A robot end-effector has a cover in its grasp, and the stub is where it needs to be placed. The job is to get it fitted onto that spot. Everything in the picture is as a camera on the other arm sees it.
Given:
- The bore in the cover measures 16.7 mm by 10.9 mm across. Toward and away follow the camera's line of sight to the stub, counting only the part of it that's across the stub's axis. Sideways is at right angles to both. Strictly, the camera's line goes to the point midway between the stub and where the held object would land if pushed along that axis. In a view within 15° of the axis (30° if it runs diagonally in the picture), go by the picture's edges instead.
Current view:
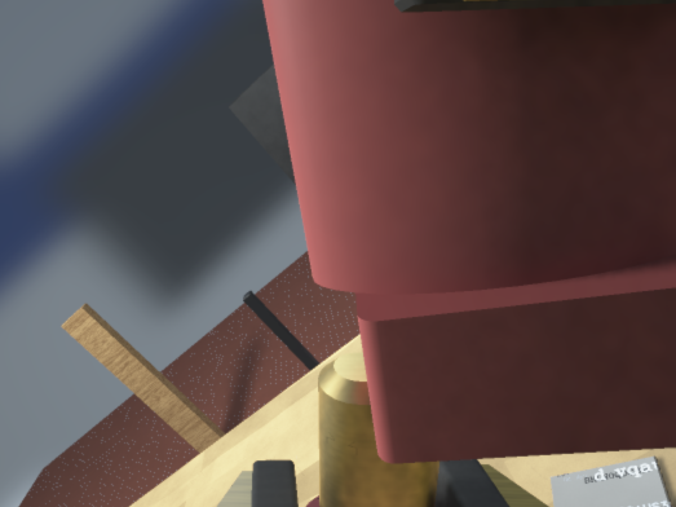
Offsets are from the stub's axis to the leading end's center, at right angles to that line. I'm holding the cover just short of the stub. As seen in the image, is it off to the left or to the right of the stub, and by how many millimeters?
To the right, 13 mm
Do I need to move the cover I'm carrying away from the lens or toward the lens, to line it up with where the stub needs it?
I need to move it away from the lens.
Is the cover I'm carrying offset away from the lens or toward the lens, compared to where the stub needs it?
It's offset toward the lens.
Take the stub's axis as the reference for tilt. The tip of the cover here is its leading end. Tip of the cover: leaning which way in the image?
Right
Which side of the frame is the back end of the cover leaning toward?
Left
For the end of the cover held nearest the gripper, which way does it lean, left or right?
left
